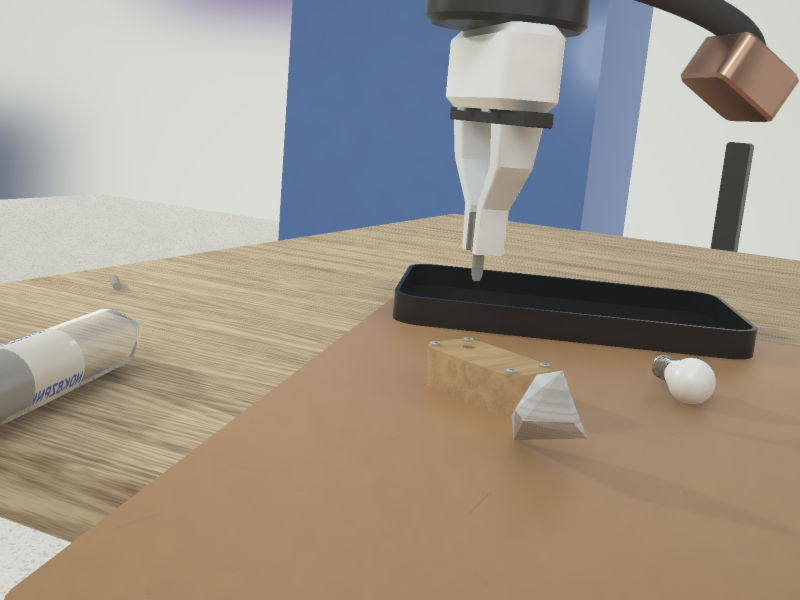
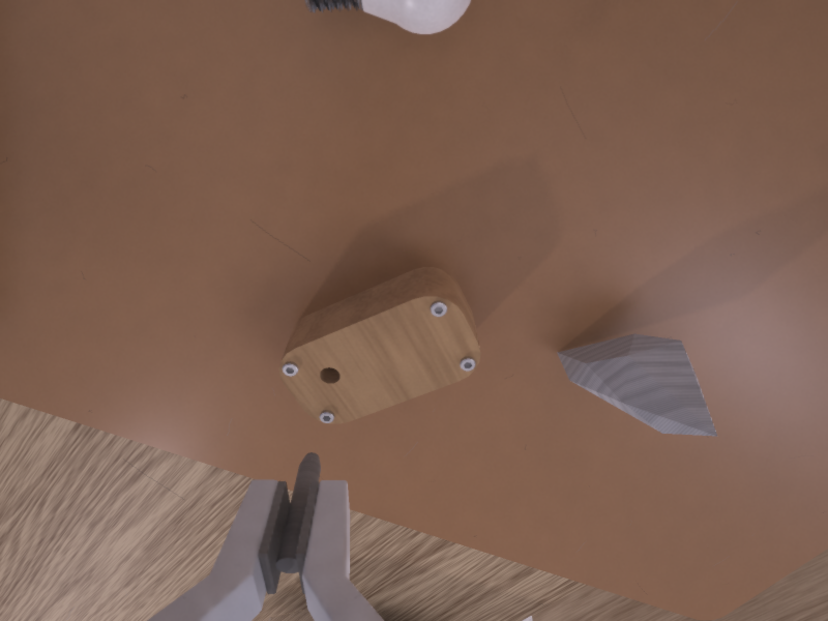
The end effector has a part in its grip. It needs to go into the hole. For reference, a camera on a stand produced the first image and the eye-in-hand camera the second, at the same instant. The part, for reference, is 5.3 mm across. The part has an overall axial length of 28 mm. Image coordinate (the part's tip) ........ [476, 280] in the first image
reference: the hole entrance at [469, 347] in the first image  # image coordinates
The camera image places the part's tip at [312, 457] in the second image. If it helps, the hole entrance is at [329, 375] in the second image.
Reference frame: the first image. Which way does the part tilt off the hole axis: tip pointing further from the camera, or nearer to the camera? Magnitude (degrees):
0 deg

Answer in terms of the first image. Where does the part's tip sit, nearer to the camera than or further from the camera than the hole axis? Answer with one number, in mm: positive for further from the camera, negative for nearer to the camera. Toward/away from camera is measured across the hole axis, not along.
-0.1

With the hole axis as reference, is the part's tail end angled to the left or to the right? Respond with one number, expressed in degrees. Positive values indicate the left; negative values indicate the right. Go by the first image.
0

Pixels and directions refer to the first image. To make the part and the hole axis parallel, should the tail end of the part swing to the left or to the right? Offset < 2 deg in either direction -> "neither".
neither
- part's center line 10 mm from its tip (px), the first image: [478, 259]
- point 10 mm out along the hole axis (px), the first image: [471, 326]
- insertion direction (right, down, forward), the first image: [-0.09, 0.98, 0.20]
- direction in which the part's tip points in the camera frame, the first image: [-0.08, 0.98, 0.21]
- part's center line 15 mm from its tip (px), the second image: [301, 509]
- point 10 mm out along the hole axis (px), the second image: [325, 397]
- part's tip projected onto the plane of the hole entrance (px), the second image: [330, 375]
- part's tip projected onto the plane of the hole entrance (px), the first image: [469, 347]
